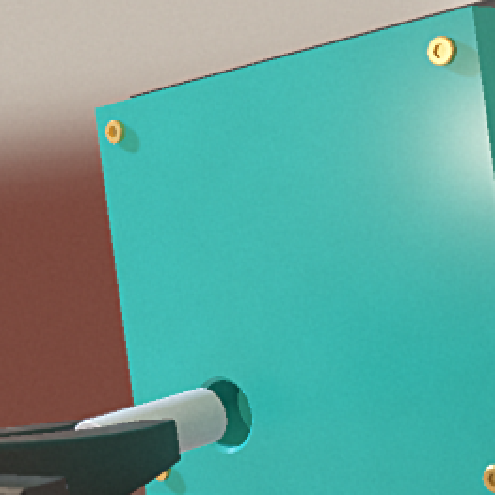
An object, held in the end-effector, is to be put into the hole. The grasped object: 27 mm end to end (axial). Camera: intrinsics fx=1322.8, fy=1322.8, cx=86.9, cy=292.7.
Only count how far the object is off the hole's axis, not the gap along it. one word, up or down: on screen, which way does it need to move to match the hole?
down

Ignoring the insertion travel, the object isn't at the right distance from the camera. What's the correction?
Move it farther from the camera.
